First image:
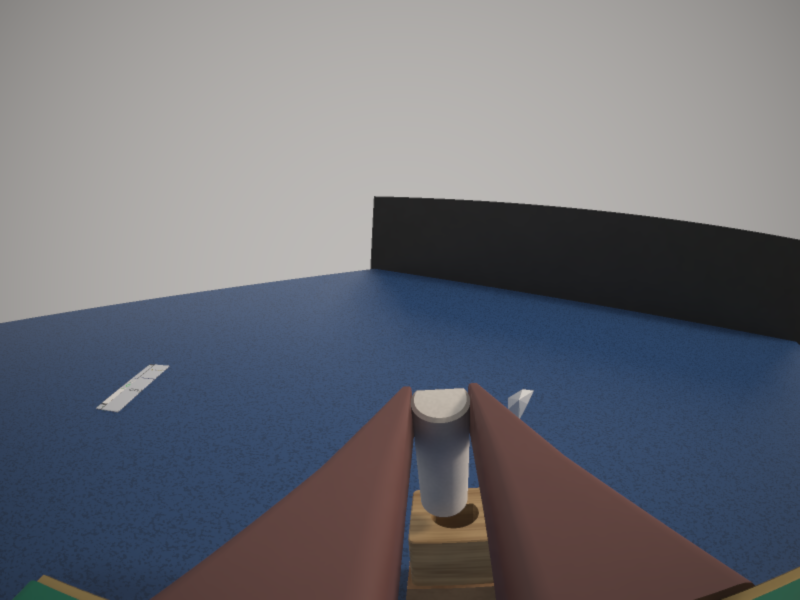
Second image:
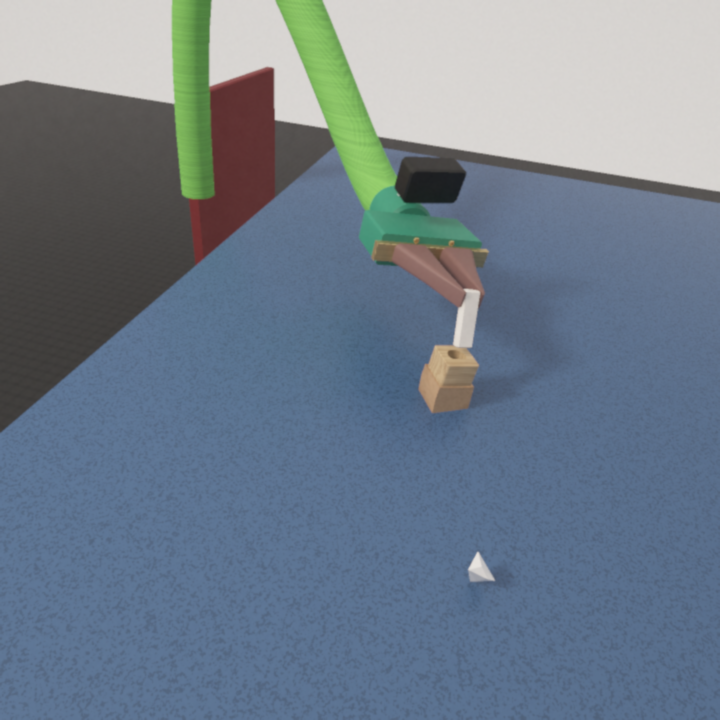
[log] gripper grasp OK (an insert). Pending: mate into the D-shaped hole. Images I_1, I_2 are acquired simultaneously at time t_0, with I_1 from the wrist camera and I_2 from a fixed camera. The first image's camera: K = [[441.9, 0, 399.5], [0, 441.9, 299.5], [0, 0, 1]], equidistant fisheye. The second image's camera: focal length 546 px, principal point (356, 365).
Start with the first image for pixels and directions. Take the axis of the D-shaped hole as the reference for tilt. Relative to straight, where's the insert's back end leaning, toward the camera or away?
It's leaning toward the camera.
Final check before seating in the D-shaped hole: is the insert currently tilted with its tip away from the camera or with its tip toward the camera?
It is tilted with its tip 20° away from the camera.
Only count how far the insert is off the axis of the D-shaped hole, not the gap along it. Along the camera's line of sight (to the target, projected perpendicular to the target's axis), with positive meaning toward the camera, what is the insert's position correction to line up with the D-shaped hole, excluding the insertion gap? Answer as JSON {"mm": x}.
{"mm": -2}
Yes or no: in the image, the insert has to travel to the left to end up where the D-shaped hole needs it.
No
